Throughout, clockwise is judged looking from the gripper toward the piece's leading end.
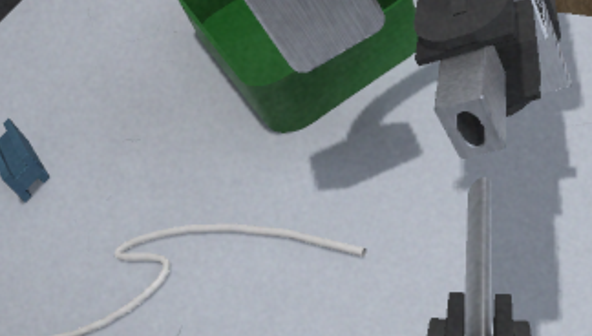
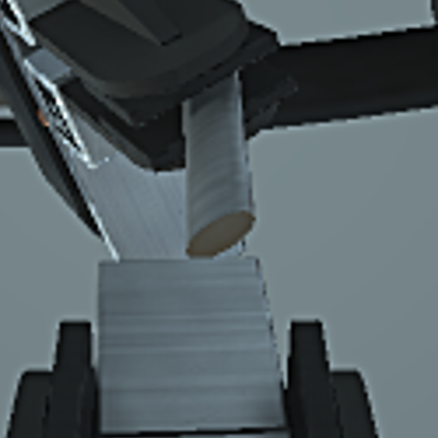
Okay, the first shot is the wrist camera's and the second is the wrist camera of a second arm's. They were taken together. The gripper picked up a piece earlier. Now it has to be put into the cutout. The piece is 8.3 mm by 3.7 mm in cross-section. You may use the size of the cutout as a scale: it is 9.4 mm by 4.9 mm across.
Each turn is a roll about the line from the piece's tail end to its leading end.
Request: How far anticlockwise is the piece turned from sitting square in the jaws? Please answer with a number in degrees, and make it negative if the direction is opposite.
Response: -16
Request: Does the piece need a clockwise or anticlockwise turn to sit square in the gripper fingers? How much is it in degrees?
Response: anticlockwise, 16°
